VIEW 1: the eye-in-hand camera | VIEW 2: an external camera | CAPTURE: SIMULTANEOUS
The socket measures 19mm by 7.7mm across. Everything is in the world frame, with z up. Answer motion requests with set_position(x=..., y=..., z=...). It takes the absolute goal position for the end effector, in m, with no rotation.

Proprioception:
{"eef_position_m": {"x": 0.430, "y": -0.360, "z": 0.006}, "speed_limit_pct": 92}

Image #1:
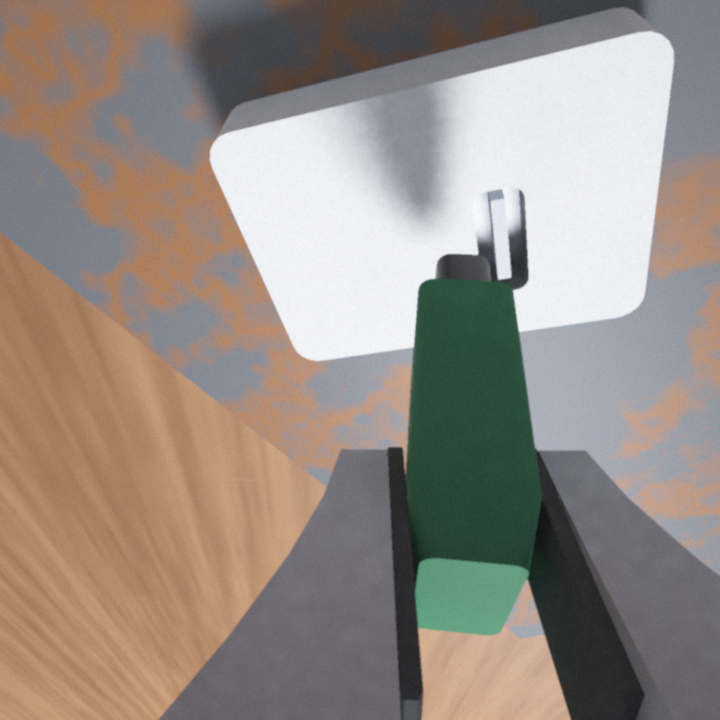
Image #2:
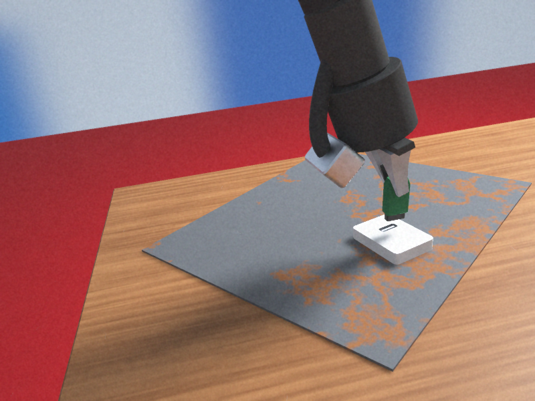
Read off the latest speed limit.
92%
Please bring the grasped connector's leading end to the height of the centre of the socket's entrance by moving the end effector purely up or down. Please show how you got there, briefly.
Now at {"x": 0.430, "y": -0.360, "z": 0.006}
Move by {"x": 0.000, "y": 0.000, "z": -0.013}
x: 0.430 + 0.000 = 0.430
y: -0.360 + 0.000 = -0.360
z: 0.006 - 0.013 = -0.007
=> set_position(x=0.430, y=-0.360, z=-0.007)
